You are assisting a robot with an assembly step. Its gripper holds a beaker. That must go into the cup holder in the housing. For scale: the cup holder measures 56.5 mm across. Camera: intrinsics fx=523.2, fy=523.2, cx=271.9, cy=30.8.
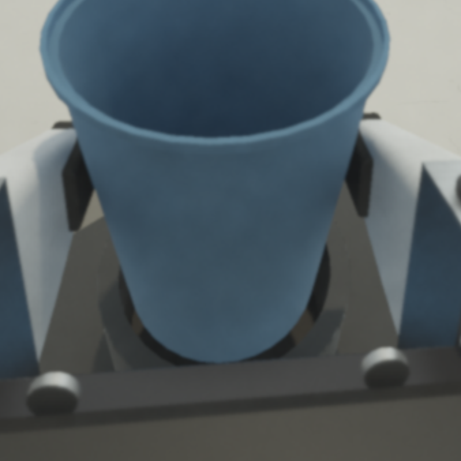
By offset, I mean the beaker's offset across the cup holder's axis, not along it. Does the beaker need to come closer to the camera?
No.
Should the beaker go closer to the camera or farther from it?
Farther
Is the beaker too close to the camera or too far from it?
Too close
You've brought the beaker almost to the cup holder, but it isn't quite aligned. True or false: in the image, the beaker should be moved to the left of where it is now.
False
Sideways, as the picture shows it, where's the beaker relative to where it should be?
Too far left
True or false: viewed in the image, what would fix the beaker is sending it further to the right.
True
